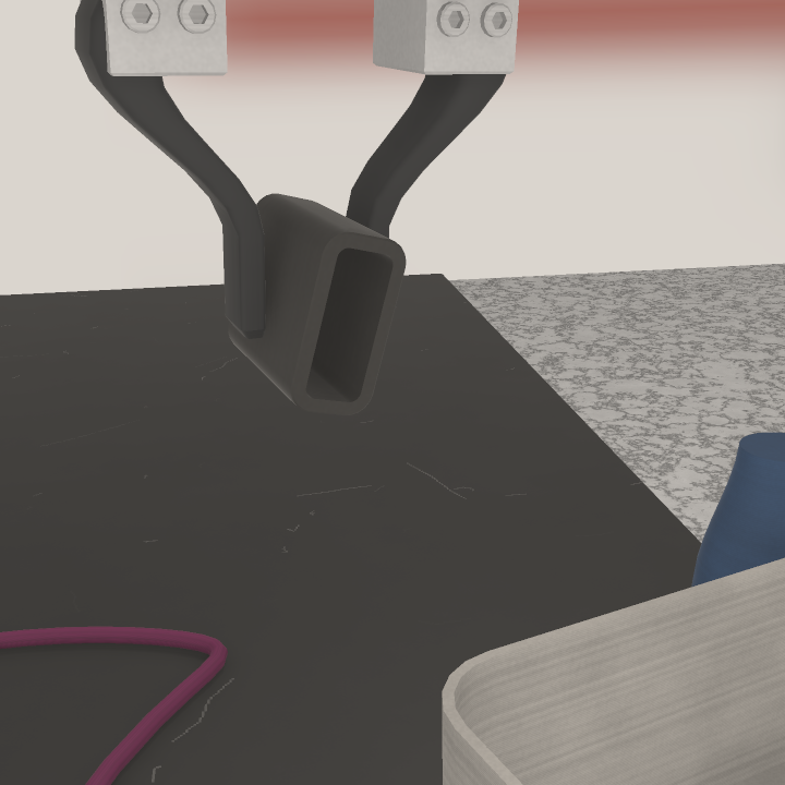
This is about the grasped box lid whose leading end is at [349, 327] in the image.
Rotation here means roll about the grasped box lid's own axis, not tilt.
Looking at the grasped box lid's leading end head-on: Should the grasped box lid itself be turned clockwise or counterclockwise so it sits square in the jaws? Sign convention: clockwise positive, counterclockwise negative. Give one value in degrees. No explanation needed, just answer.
-14

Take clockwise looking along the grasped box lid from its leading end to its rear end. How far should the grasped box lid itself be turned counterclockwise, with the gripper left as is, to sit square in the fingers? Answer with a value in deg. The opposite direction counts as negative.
14

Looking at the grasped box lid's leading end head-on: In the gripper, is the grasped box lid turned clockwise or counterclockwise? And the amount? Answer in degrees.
14° clockwise

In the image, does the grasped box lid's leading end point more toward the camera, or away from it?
Toward
